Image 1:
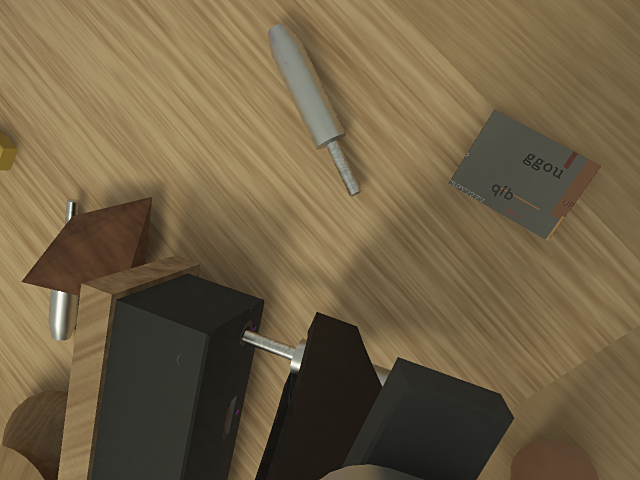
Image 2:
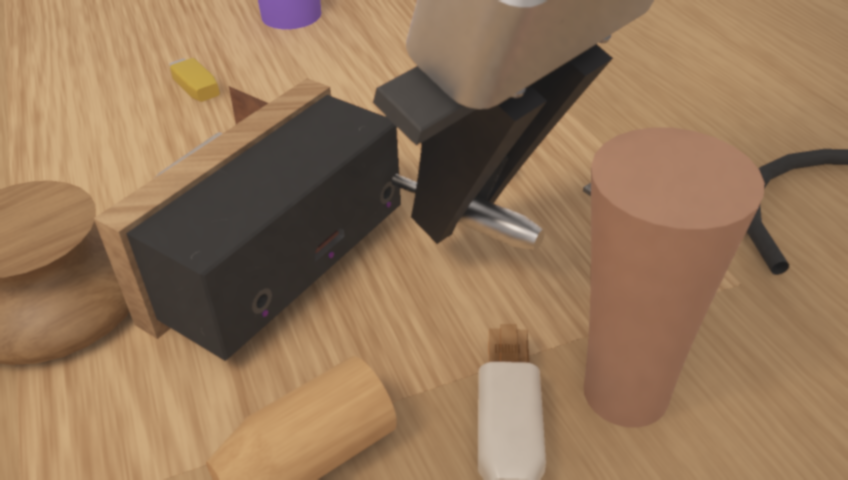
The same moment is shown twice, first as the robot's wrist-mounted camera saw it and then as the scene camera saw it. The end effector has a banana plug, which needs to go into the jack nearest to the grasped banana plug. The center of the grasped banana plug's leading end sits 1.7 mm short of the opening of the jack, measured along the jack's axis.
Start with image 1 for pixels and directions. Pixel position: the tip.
(243, 335)

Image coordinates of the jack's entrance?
(246, 333)

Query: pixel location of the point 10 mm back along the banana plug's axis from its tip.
(273, 346)

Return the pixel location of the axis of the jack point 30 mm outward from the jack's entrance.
(334, 365)

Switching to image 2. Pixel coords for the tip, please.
(393, 179)

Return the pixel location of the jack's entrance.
(387, 192)

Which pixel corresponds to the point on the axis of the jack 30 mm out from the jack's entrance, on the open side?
(460, 224)

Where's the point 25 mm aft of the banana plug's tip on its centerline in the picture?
(455, 204)

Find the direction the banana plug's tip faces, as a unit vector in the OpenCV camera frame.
[-0.82, -0.37, 0.44]

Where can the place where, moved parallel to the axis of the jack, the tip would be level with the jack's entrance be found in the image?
(389, 177)

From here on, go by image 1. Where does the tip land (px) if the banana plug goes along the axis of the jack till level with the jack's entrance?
(239, 333)

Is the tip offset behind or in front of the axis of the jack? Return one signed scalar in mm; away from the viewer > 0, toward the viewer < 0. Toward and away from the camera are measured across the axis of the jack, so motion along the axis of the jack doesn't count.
-5.7
